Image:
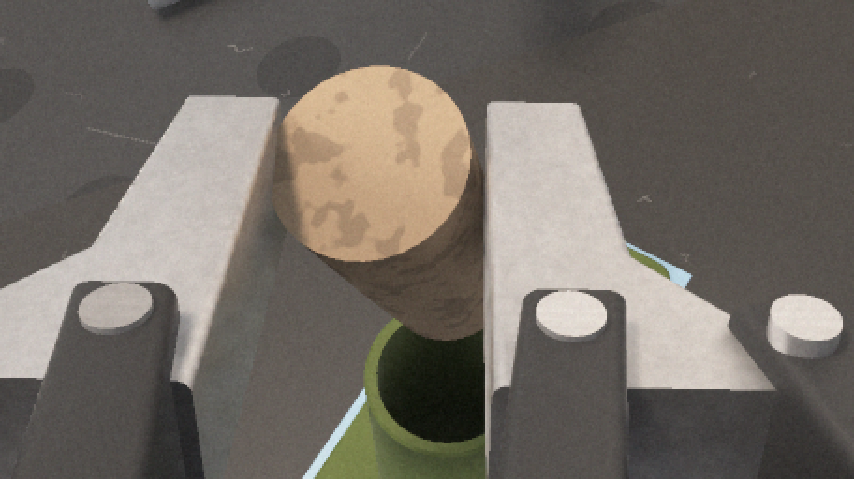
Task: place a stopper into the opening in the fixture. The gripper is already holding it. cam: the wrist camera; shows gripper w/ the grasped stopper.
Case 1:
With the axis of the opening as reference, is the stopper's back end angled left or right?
left
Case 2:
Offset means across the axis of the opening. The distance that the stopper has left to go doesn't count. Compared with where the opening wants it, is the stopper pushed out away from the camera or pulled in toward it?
Pushed out
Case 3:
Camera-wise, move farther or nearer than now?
Nearer
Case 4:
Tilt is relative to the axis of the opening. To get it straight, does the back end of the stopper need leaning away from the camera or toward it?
Away from the camera
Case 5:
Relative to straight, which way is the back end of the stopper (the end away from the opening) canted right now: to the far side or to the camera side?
Camera side
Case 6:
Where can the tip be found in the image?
(448, 274)
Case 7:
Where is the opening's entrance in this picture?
(448, 373)
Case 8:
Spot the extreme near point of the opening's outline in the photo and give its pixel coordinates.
(448, 443)
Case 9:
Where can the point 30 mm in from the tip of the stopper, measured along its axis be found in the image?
(388, 190)
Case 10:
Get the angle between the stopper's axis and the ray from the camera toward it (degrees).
19°
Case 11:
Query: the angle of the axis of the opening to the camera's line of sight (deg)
23°
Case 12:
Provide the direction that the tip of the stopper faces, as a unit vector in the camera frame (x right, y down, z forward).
[0.16, 0.38, 0.91]
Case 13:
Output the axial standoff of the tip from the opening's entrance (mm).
16.1 mm
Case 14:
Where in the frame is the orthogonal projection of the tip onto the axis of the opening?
(448, 318)
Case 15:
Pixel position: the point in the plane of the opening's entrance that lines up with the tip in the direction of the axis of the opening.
(448, 332)
